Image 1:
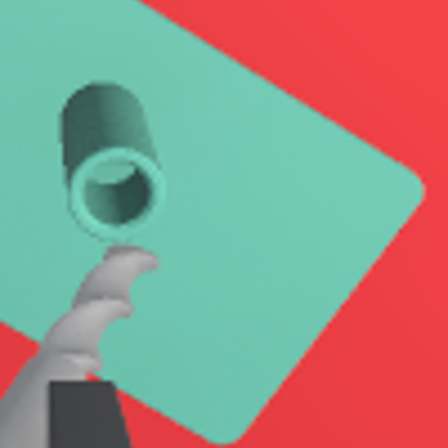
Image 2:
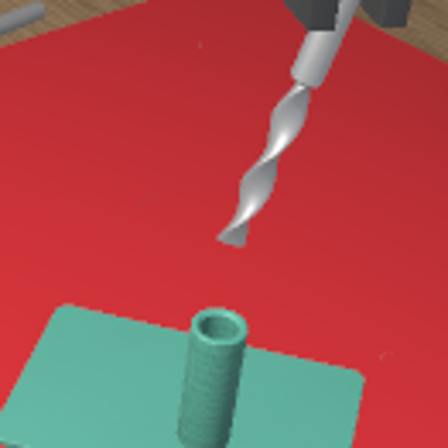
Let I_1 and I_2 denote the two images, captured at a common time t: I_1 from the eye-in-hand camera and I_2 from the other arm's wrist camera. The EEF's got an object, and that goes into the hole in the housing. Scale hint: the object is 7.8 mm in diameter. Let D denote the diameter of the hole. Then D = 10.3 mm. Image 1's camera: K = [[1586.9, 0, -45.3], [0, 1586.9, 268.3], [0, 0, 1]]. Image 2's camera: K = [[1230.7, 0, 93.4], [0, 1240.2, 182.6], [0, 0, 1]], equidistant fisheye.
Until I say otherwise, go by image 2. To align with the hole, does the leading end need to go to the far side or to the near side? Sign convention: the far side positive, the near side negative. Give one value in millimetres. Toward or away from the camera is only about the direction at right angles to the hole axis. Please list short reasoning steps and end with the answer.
Image 2: leading end at [230, 241], hole at [219, 325]
Image 1: leading end at [132, 257], hole at [116, 196]
Let g be the gap along the axis, d the offset away from image 2's camera, and s the offset to the right in image 2
s ≈ -0.3 mm
In image 2 it looks 21.0 mm out along the axis: 0.78 g + 0.63 d = 21.0
In image 1 it looks 0.6 mm across the axis (right is positive): -0.6 d - 0.8 s = 0.6
Solving: g = 27.4 mm, d = -0.6 mm
=> 0.6

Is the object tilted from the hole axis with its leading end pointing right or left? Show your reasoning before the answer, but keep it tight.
Leading end at [230, 241]
50 mm back along its center line: [309, 70]
If it were straight, that would be at [255, 61]
The difference has a component of 55.4 px right
At about 4.35 px/mm, that's 55.4 / 4.35 = 12.7 mm
Its rear end leans asin(12.7 / 50) = 15° that way, so its leading end points left
=> Left

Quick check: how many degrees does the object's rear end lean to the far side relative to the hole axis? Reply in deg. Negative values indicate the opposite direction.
3
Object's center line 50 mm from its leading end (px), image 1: [48, 392]
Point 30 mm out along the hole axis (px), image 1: [130, 266]
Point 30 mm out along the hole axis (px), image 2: [233, 231]
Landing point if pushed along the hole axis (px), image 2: [218, 326]
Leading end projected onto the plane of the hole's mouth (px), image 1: [120, 193]
